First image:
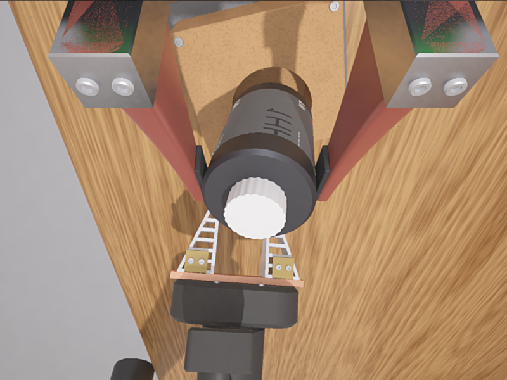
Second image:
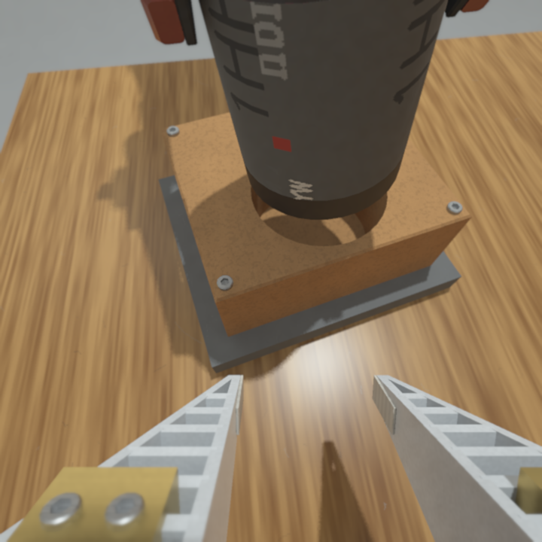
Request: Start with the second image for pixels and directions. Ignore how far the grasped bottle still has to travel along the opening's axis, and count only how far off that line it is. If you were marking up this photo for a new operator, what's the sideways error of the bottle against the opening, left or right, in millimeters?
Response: Left, 0.9 mm
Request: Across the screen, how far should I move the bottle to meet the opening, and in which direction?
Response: 0.9 mm to the right
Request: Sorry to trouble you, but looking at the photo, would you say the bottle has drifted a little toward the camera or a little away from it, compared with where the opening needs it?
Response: toward
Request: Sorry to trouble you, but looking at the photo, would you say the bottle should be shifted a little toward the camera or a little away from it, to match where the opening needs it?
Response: away
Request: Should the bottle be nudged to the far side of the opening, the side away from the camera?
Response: Yes
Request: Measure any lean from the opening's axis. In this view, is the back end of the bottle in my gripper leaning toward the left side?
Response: Yes
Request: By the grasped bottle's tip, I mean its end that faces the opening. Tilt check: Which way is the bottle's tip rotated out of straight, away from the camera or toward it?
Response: The tip is rotated 3° away from the camera.
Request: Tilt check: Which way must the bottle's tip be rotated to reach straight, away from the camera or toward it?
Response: The tip must be rotated 3° toward the camera.
